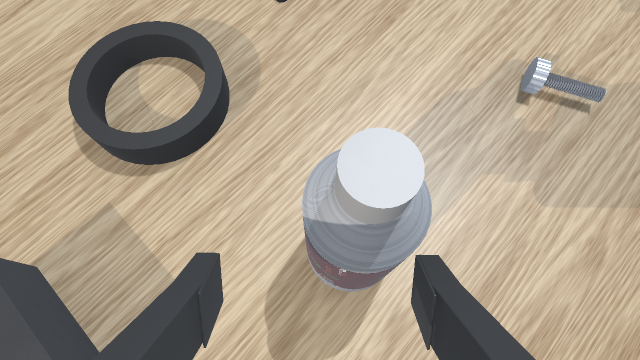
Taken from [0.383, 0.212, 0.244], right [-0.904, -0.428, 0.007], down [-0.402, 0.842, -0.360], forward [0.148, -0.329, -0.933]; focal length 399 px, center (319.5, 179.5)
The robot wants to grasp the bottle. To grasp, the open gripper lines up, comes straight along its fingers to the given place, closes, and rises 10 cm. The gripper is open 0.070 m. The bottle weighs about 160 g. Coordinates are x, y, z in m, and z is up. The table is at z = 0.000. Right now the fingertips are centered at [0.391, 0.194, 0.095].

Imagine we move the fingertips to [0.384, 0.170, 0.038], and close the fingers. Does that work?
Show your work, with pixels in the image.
Open fingertips: [281, 254] and [416, 256]
Their height above the table: 0.038 m
Way in: clear.
The fingers overlap it by 0.034 m from their tips.
Width at the pads: 0.052 m
Once gripped, the pads press on it about 10° from head-on.
Weight: about 160 g
Center of mass: [358, 225]
The pads can hold that.
Answer: Yes
